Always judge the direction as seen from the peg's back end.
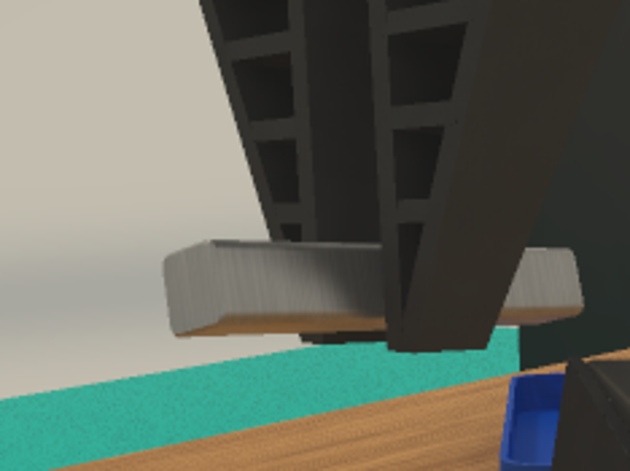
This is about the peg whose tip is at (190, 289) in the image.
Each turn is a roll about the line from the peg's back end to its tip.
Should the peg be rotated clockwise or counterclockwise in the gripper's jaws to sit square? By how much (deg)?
14.0 degrees counterclockwise
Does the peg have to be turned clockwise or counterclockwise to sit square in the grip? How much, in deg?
14.0 degrees counterclockwise
